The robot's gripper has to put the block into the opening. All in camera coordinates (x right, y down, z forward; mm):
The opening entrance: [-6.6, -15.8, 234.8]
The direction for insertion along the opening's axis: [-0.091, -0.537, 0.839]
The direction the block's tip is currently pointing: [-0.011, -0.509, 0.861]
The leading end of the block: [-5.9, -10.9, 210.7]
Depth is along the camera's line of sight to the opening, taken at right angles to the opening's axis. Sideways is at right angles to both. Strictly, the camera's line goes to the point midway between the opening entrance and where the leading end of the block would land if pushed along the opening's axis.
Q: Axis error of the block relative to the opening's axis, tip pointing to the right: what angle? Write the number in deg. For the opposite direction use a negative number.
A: 4
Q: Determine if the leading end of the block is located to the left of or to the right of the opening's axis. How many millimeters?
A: Left, 0.4 mm
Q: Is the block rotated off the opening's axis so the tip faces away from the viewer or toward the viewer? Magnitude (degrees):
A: Away, 2°
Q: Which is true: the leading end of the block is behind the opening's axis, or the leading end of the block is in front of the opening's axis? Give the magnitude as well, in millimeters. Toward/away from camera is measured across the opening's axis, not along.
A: In front, 8.9 mm
